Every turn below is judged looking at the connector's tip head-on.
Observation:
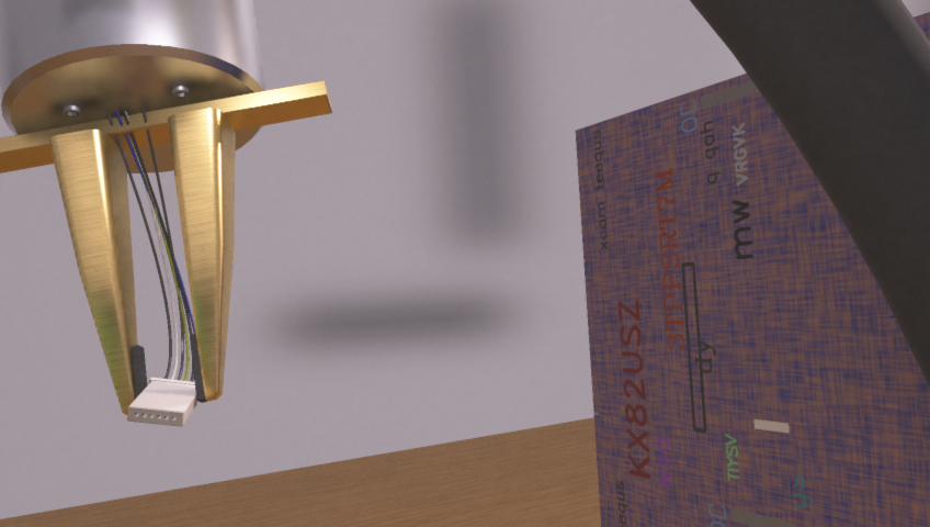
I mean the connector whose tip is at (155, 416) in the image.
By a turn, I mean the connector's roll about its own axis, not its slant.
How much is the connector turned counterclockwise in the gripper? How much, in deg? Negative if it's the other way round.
-19
